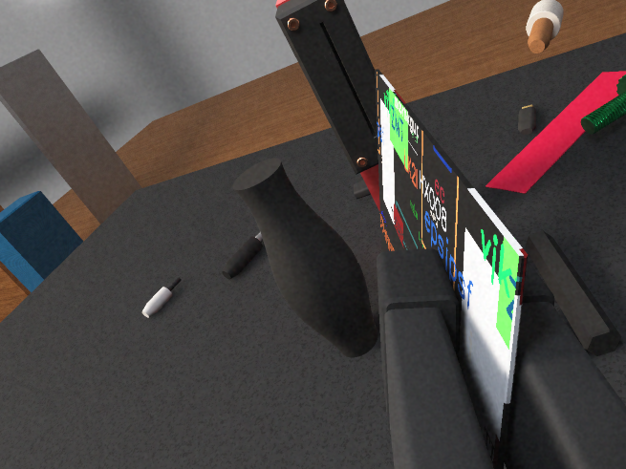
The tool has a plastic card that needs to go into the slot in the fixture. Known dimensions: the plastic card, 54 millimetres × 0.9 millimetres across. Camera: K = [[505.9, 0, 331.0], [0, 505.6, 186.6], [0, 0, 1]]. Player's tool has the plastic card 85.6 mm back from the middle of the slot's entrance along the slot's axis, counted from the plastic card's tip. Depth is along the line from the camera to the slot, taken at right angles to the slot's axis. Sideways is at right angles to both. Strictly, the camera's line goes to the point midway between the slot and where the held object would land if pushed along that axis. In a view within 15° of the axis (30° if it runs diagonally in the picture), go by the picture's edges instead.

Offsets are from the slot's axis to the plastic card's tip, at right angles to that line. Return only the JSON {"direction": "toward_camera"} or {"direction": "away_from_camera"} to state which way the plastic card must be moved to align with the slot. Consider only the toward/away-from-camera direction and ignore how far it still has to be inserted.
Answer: {"direction": "toward_camera"}

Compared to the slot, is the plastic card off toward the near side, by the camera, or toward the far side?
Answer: Toward the far side, 1 mm.

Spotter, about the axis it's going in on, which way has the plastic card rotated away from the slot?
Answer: Clockwise
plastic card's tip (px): (380, 167)
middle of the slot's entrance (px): (349, 83)
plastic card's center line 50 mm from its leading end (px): (427, 272)
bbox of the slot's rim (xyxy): [321, 24, 375, 135]
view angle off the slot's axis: 16°
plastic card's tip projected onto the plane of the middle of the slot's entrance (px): (350, 86)
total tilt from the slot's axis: 2°
